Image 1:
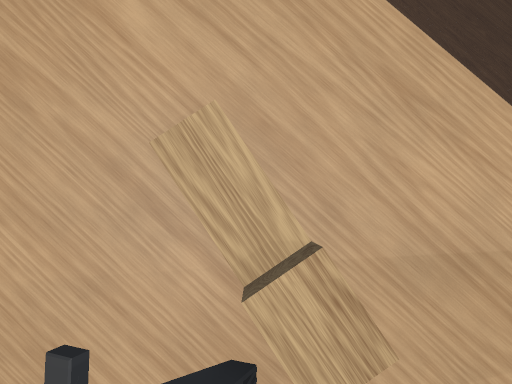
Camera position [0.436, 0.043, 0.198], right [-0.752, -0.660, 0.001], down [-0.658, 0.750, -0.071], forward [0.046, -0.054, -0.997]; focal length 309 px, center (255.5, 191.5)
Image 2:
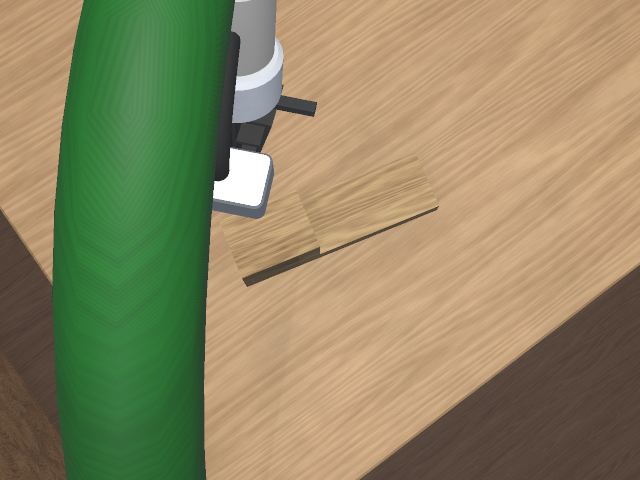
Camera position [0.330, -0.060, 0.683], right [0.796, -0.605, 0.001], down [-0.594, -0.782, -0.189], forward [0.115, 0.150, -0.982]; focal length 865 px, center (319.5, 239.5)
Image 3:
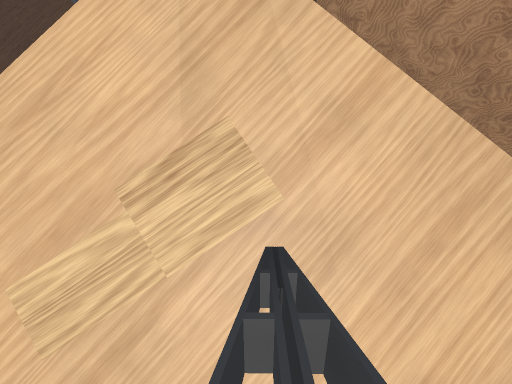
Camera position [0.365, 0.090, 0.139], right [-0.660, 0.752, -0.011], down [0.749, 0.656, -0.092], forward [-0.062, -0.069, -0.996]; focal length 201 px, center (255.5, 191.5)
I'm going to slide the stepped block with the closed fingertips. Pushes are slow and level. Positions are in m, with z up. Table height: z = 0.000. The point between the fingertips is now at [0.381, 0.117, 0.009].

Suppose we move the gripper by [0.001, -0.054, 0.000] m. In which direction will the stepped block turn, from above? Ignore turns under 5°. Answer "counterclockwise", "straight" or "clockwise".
counterclockwise

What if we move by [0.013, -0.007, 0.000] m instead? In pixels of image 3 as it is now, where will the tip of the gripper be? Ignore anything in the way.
[252, 265]

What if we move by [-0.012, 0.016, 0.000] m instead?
[305, 260]

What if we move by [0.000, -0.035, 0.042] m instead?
[220, 226]

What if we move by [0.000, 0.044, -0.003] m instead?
[327, 304]
